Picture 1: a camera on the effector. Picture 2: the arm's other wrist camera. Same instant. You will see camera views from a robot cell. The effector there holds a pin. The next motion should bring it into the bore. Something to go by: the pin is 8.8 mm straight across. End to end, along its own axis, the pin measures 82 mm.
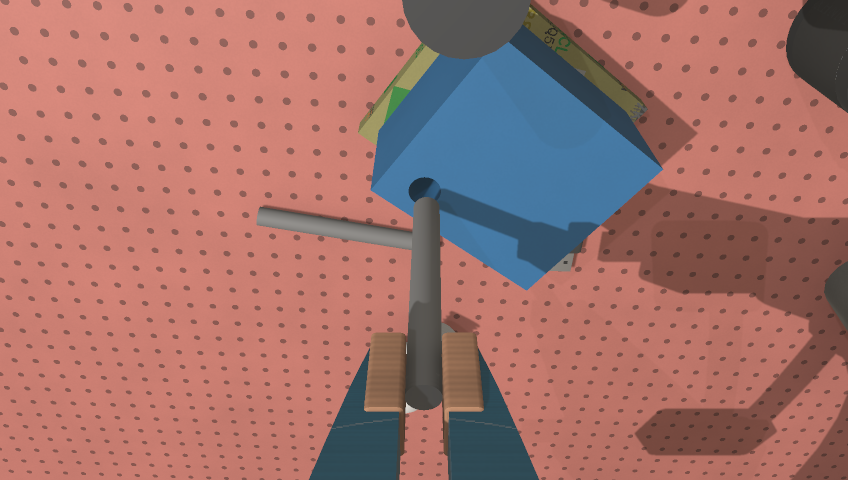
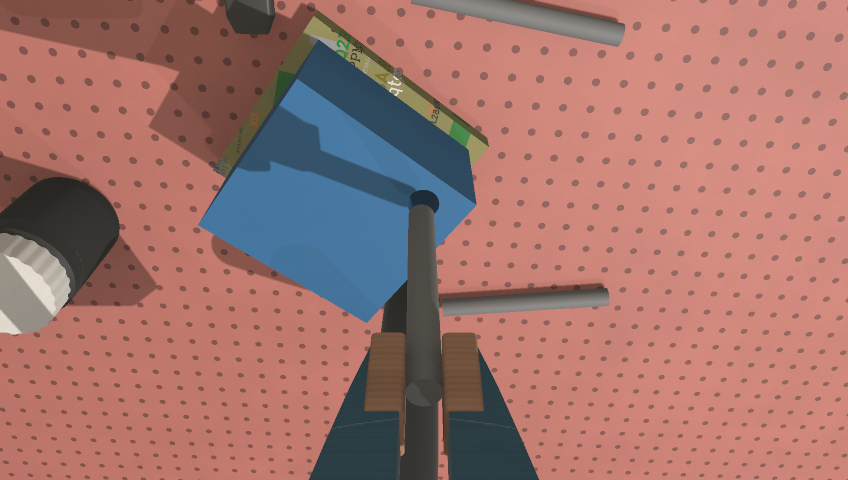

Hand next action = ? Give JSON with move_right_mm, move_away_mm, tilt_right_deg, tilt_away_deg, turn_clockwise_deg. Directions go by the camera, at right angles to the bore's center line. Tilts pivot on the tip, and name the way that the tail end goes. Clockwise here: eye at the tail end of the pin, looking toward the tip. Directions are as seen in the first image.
{"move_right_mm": -0.6, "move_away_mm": -0.8, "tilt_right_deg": 1, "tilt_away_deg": 0, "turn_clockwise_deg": 0}

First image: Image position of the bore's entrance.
[424, 191]

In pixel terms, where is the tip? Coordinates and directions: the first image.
[426, 208]

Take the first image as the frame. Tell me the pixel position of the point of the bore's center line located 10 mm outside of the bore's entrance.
[424, 206]

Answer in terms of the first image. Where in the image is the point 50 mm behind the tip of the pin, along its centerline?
[425, 306]

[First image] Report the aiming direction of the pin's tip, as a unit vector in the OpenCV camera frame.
[0.01, -0.58, 0.82]

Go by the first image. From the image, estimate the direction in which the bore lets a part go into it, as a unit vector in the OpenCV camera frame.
[0.00, -0.58, 0.82]

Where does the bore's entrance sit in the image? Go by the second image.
[423, 204]

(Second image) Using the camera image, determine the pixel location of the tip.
[421, 215]

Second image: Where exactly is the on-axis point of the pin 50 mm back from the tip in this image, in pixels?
[422, 306]

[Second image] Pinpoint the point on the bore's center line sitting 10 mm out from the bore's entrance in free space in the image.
[423, 218]

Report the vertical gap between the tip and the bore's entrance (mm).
9.7 mm

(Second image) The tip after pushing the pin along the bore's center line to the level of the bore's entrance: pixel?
[421, 202]

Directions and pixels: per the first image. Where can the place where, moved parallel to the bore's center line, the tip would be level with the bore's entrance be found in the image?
[426, 193]

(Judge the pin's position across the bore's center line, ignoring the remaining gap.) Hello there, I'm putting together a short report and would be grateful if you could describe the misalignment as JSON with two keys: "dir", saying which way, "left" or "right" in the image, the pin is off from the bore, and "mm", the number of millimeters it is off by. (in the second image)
{"dir": "left", "mm": 0.6}
